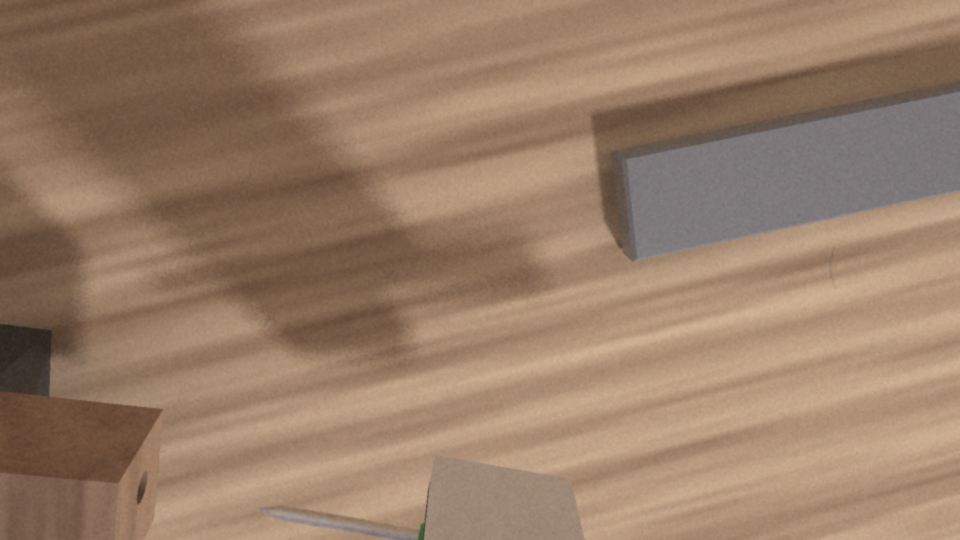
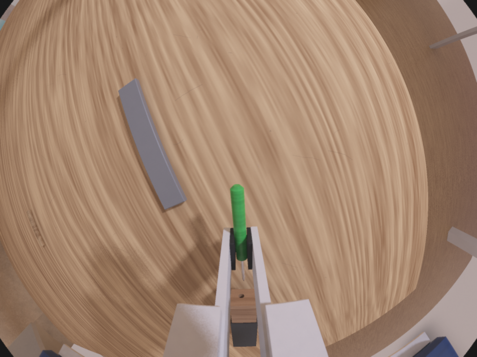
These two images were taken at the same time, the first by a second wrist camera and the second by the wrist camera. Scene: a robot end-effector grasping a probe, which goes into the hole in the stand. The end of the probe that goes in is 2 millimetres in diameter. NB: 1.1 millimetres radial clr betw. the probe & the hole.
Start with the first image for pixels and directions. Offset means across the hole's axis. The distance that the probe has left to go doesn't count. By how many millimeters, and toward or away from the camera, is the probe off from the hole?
1 mm away from the camera.
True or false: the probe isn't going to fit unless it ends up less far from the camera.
True
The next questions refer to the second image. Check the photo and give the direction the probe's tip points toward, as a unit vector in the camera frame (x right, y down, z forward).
[0.06, 0.94, 0.34]
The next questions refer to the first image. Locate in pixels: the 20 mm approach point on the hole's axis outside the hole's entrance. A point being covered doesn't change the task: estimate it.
(299, 501)
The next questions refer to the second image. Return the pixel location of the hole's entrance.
(241, 295)
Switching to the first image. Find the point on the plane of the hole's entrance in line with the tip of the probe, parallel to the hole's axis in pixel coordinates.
(142, 498)
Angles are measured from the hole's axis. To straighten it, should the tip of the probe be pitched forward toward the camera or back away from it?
The tip should be pitched forward toward the camera.
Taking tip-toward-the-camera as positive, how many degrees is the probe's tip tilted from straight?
-9 degrees
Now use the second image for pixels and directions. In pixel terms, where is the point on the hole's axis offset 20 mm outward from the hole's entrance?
(240, 275)
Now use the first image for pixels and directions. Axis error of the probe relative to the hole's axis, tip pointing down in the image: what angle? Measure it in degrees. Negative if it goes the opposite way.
-5
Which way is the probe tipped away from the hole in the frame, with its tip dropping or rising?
rising
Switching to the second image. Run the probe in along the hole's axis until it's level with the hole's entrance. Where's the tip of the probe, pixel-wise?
(244, 295)
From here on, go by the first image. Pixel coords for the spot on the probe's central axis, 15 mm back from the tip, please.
(368, 527)
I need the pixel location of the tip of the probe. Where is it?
(258, 508)
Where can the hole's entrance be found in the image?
(142, 487)
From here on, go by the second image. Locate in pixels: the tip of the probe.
(243, 281)
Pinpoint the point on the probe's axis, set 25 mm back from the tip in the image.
(241, 255)
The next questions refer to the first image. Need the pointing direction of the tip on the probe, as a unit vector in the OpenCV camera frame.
[-0.98, -0.18, -0.01]
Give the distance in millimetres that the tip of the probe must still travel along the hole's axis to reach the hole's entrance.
15 mm
